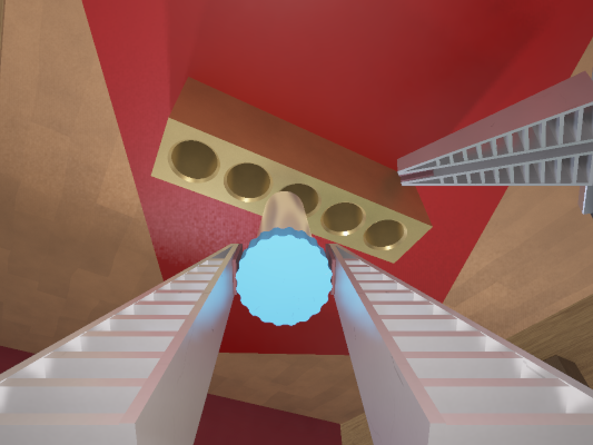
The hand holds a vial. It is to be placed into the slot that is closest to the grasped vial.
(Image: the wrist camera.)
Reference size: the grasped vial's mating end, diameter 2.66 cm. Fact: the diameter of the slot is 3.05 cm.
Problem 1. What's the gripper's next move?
Swing the vial's rear end 30.0 degrees farther from the camera, pivoting on its leading end. Shift the vial 9.6 mm right and 7.0 mm farther from the camera. Then push it straight in.

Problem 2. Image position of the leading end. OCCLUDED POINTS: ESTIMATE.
(284,210)

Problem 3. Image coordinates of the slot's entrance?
(297,202)

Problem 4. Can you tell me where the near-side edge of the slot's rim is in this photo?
(297,185)

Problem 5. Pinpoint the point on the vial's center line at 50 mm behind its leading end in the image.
(284,227)

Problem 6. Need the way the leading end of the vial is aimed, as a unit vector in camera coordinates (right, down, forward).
[0.00, -0.22, 0.97]

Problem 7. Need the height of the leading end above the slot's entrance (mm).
16.9 mm

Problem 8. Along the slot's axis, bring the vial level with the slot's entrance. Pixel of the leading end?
(284,194)

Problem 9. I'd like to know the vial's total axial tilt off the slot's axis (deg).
30.0 degrees
